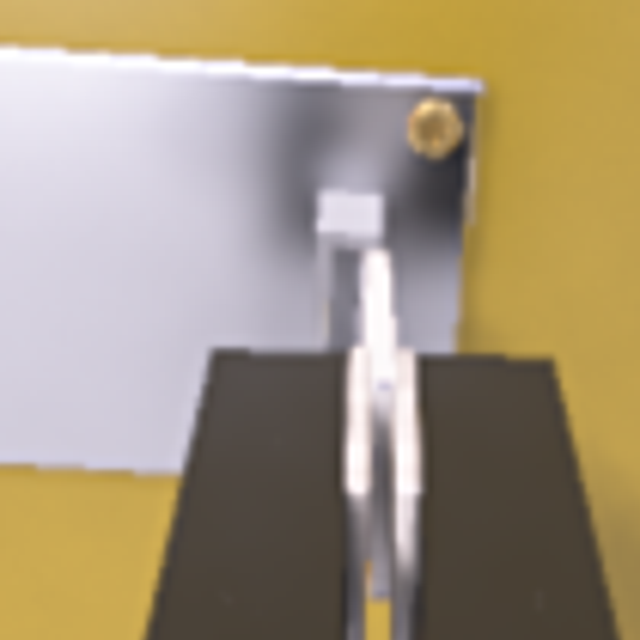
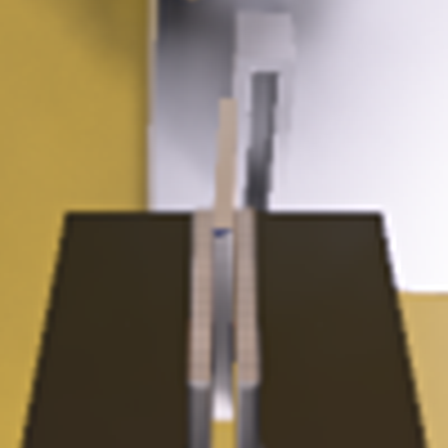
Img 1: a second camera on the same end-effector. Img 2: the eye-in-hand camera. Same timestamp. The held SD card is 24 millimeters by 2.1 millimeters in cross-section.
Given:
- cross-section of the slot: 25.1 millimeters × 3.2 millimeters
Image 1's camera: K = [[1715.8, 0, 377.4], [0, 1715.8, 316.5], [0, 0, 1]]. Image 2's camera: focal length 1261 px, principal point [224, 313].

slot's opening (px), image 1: [340, 351]
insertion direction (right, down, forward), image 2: [0.00, -0.59, 0.81]
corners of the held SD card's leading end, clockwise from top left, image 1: [368, 250], [387, 251], [381, 442], [363, 441]
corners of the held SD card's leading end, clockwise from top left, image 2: [220, 97], [237, 97], [236, 267], [220, 267]
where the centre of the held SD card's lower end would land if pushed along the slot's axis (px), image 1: [375, 339]
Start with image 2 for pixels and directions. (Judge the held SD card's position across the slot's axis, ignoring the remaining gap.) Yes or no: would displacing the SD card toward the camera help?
Yes
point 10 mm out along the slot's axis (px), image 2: [261, 205]
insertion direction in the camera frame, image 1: [0.00, -0.38, 0.92]
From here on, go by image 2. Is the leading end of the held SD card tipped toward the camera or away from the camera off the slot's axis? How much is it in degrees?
3 deg away
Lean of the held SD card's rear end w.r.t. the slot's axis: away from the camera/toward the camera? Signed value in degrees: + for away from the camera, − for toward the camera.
-3
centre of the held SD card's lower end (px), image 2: [228, 185]
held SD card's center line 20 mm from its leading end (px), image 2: [225, 269]
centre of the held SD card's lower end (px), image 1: [374, 349]
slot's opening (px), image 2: [259, 164]
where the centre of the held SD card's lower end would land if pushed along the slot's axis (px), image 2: [228, 175]
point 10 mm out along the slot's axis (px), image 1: [338, 388]
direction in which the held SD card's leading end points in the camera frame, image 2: [0.02, -0.56, 0.83]
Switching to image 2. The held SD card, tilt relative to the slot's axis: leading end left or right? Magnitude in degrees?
1 deg right
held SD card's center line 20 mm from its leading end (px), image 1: [378, 435]
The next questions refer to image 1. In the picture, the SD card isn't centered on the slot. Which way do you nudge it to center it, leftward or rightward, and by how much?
Leftward, 4 mm
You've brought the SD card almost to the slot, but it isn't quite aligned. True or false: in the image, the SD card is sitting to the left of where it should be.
False
